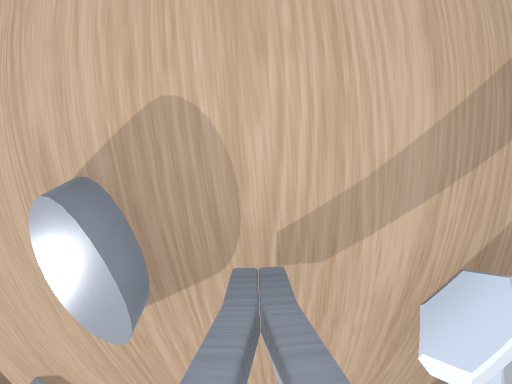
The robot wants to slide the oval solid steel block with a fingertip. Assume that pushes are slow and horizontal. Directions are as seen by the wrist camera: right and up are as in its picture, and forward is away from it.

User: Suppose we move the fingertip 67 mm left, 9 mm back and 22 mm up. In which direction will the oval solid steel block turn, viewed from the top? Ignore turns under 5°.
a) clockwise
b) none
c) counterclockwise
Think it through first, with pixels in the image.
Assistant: The push goes from (258, 284) to (89, 226).
In the image, it goes mostly left.
The center of mass is at (91, 266). Projected to the push's height, it's at (94, 263).
The push's line passes above the center of mass.
Pushing left, above the center of mass, turns it counterclockwise.
Answer: c

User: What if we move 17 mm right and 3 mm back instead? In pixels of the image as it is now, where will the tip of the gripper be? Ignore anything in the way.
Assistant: (303, 286)

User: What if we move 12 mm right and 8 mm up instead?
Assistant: (289, 263)
